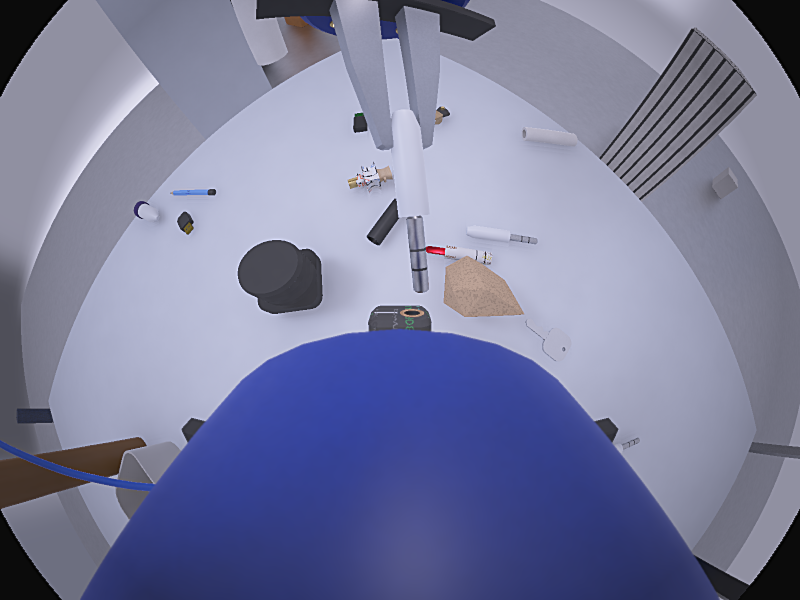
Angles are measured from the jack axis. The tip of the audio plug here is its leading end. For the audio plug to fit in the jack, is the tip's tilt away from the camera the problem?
Yes

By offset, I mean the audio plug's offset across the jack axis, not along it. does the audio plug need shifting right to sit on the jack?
no

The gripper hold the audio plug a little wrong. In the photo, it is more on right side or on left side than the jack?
Right side

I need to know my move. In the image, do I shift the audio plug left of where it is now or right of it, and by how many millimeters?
Left of it, 3.7 mm

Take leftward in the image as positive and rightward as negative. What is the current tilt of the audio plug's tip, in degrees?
-6.0°

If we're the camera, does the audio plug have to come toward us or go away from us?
away from us

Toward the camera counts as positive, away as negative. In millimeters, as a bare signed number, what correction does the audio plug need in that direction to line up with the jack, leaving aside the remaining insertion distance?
-3.4
